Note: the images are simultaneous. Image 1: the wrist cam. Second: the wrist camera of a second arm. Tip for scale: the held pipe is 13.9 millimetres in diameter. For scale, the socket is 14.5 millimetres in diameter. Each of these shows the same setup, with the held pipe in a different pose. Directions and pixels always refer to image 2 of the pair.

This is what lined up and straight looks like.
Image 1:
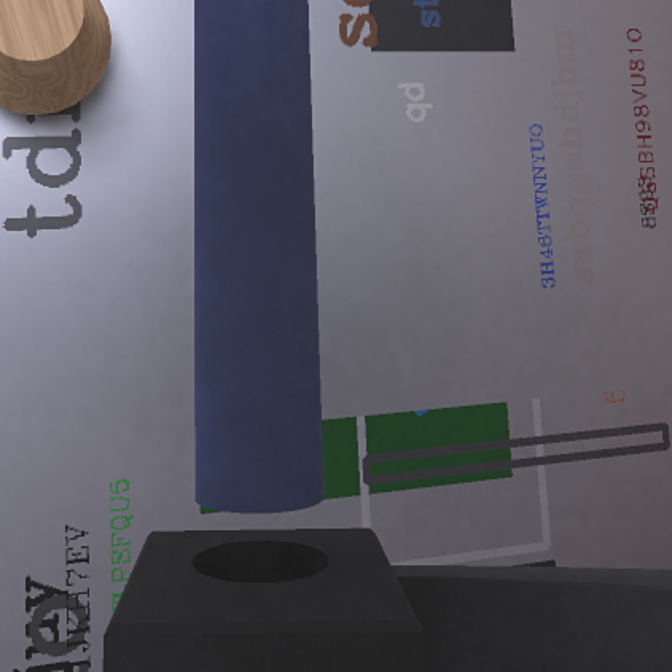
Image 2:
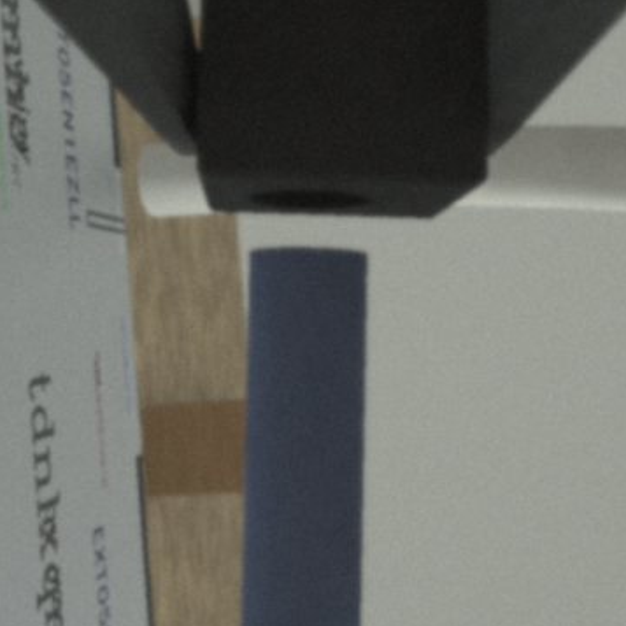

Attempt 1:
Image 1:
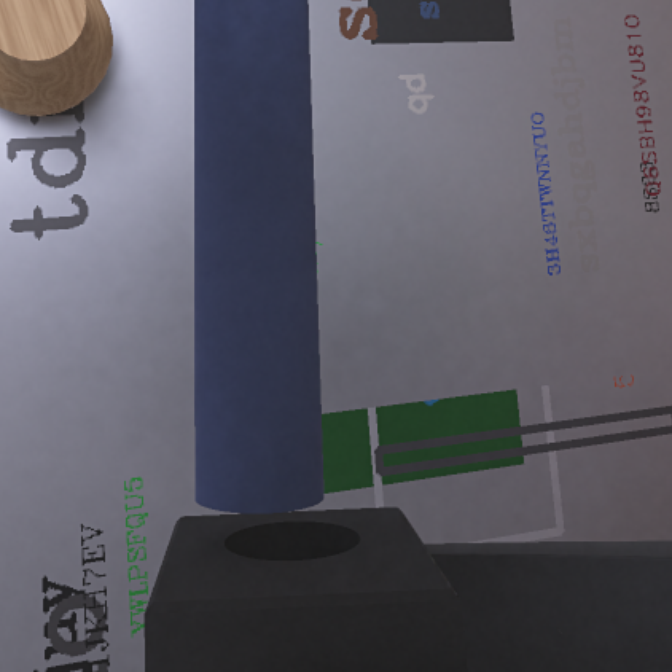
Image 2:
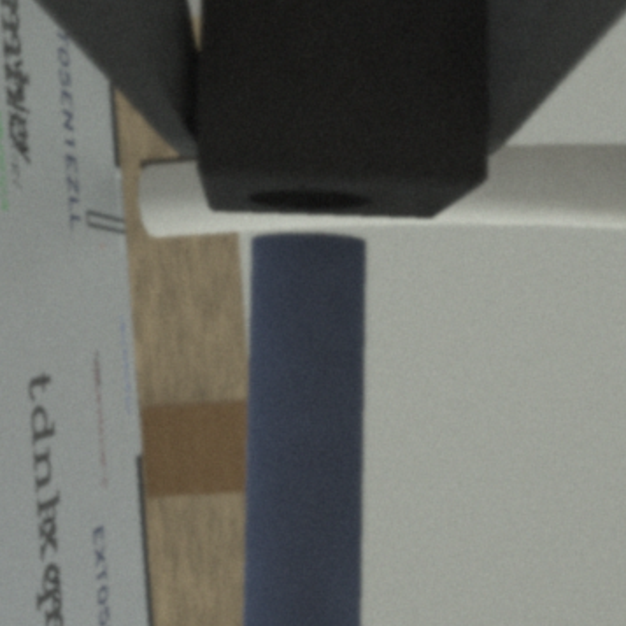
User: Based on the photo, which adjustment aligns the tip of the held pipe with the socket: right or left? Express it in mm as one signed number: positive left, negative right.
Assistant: 0.0
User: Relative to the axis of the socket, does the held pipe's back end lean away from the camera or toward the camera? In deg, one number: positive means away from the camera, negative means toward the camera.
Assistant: -2

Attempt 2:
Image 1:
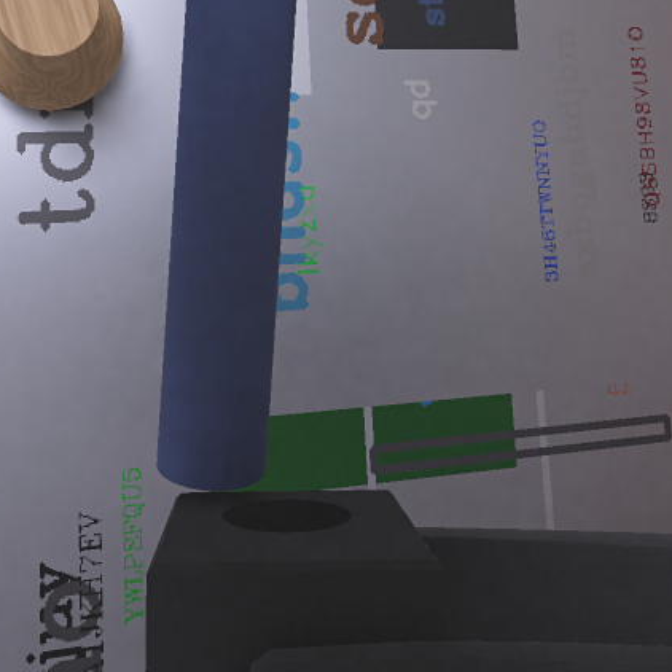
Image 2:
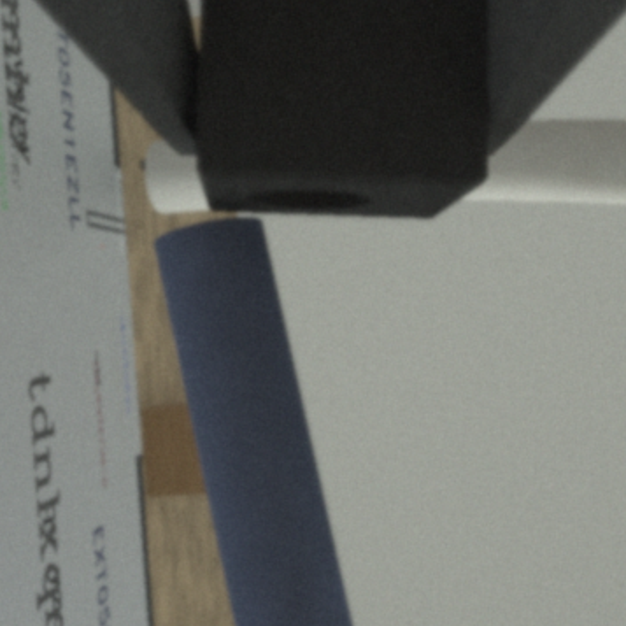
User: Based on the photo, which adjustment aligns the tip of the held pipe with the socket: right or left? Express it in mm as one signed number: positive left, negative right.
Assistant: -12.2
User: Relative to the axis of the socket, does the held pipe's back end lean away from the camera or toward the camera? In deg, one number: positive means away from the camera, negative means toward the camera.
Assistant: -5

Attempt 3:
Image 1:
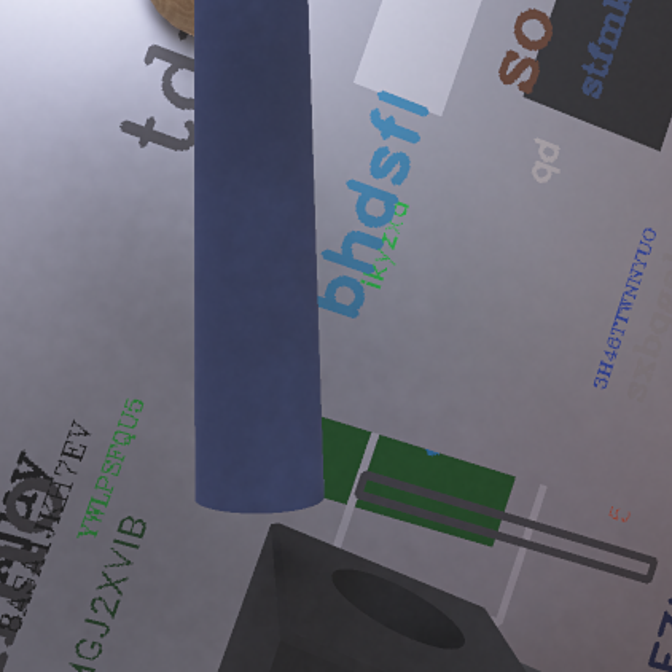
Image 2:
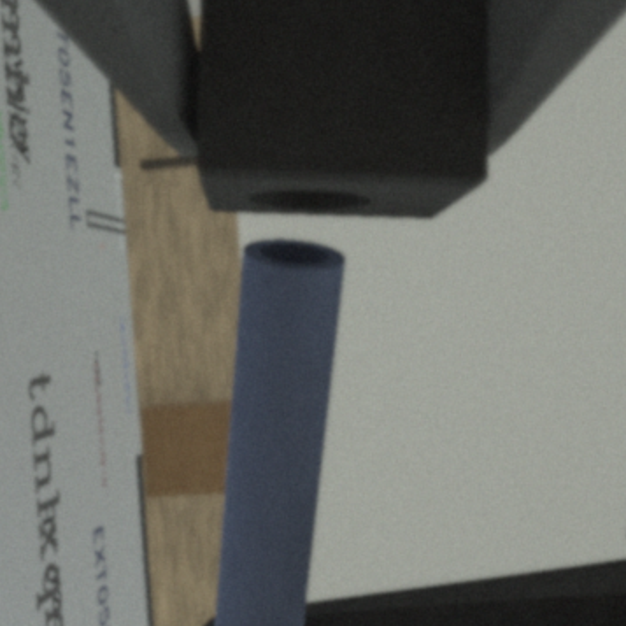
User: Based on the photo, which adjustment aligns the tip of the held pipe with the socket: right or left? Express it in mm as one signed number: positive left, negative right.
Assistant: -1.8
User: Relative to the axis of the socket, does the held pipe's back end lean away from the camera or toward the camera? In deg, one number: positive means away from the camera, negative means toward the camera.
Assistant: 22
